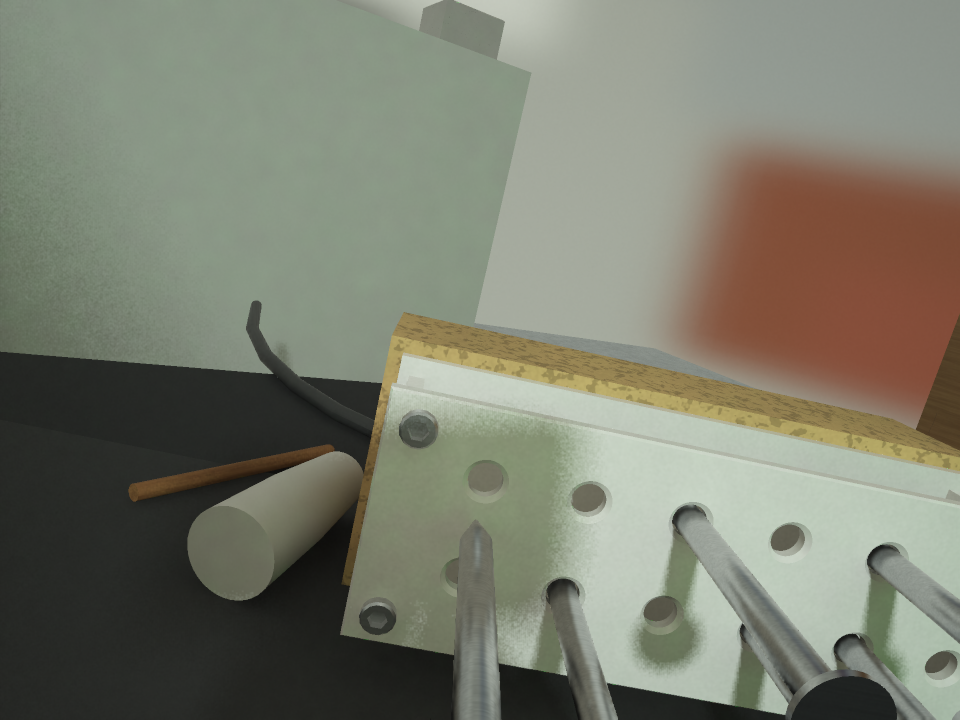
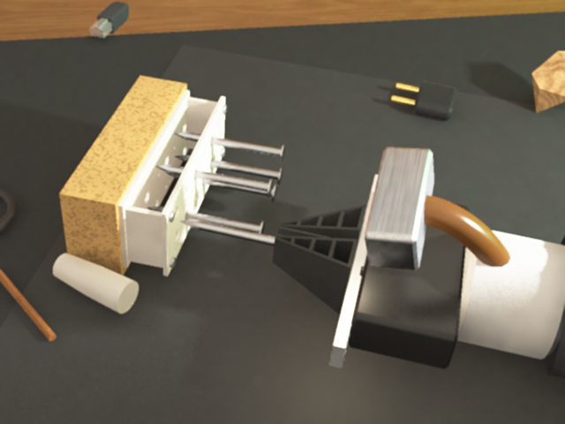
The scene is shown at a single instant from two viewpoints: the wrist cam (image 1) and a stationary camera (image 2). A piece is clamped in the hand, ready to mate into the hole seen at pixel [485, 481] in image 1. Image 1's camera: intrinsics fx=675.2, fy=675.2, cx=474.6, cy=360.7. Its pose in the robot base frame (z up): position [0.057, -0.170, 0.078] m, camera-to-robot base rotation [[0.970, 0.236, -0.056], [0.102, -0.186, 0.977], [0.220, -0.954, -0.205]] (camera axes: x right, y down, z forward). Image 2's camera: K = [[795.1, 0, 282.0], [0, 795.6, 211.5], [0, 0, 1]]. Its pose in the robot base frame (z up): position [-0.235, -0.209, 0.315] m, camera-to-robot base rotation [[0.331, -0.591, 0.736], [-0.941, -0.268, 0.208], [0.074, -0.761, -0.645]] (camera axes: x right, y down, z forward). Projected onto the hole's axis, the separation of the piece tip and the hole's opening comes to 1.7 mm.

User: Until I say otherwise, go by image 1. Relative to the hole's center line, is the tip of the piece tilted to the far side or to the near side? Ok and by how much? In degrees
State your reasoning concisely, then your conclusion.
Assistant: If it were straight, the piece would be seen about 26° from end-on
It's seen about 25° from end-on
Its back end leans 26 - 25 = 1° to the near side, so its tip points to the far side
So: far side, 1°
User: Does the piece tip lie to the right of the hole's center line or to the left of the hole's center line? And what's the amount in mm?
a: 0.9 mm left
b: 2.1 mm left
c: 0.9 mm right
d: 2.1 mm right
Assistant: b
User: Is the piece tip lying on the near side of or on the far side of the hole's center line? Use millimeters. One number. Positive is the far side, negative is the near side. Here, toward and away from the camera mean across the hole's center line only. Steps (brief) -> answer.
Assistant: Image 1: tip at (475, 521), hole at (485, 481)
Image 2: tip at (180, 221), hole at (177, 211)
Let g be the gap along the axis, d the offset away from image 1's camera, and s the offset to the right in image 1
s ≈ -2.1 mm
In image 1 it looks 6.0 mm out along the axis: 0.39 g + 0.92 d + 0.02 s = 6.0
In image 2 it looks 2.6 mm out along the axis: 0.97 g + 0.2 d + 0.12 s = 2.6
Solving: g = 1.7 mm, d = 5.8 mm
So: 5.8
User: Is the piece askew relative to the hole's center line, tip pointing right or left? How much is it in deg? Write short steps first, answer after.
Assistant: Tip at (475, 521)
30 mm back along its center line: (476, 638)
If it were straight, that would be at (483, 640)
The difference has a component of 7.6 px left
At about 8.79 px/mm, that's 7.6 / 8.79 = 0.9 mm
Its back end leans asin(0.9 / 30) = 2° that way, so its tip points right
So: right, 2°
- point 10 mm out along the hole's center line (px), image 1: (488, 509)
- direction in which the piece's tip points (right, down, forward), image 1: [0.00, -0.21, 0.98]
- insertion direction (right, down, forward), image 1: [-0.03, -0.22, 0.98]
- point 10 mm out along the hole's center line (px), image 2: (195, 214)
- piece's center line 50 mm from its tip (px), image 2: (270, 240)
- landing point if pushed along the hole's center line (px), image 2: (177, 220)
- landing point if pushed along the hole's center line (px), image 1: (475, 517)
